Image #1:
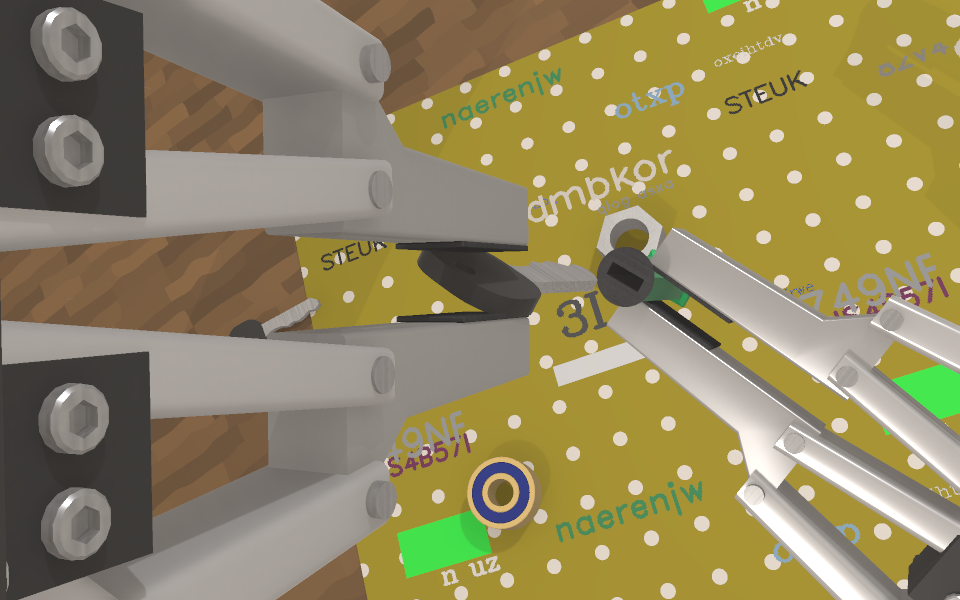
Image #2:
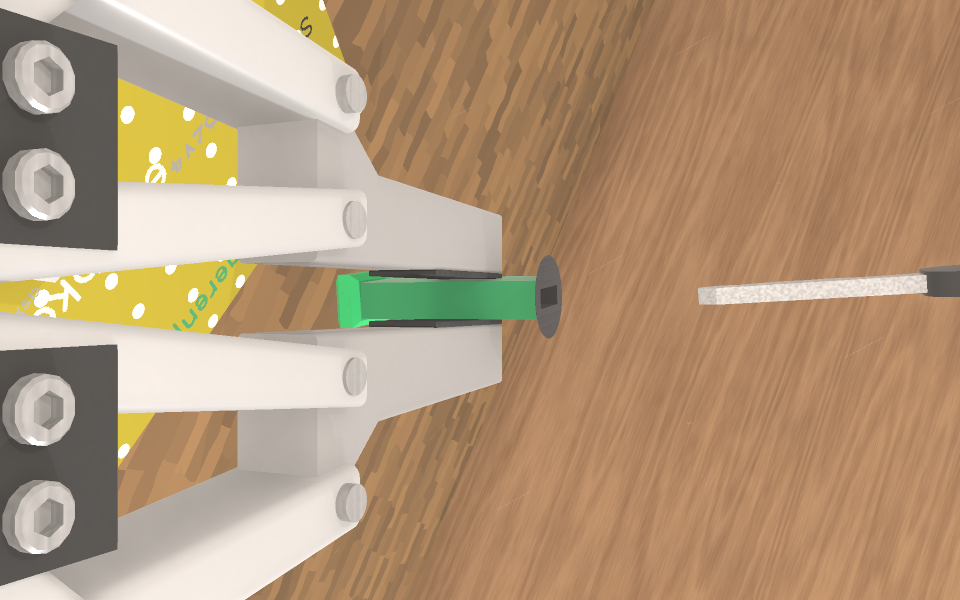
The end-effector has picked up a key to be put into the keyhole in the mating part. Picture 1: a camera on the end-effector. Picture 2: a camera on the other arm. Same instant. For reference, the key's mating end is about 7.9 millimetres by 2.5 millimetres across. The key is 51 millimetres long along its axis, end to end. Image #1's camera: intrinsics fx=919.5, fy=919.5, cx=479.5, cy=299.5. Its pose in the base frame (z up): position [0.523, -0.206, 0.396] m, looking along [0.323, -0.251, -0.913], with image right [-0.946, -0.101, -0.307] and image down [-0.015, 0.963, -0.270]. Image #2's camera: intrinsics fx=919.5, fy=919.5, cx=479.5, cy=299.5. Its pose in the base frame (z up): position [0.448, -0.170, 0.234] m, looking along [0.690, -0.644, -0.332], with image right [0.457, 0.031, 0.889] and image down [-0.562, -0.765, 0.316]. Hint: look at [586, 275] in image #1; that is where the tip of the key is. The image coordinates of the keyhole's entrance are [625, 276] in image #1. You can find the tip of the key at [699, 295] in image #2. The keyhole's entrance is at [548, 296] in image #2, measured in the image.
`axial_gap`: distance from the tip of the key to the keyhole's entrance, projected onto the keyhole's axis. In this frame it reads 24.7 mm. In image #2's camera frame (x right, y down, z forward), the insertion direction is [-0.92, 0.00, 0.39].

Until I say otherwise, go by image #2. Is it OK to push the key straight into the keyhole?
No. Tilt the key's back end 3° down in the image and 3° towards the camera, pivoting on its tip. Then guide it straight in.
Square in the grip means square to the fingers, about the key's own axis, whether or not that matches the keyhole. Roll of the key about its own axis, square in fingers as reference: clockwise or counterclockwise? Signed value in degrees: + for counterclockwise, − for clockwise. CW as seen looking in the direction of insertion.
-31
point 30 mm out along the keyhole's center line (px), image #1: [577, 275]
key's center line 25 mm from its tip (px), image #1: [527, 276]
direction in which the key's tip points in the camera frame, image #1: [0.53, -0.03, 0.85]
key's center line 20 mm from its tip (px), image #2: [836, 287]
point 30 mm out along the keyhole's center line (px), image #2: [733, 295]
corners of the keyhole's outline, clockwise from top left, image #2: [539, 289], [556, 284], [557, 303], [540, 309]
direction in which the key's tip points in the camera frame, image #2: [-0.94, 0.06, 0.34]
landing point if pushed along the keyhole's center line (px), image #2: [549, 296]
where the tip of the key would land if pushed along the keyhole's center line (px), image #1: [624, 276]
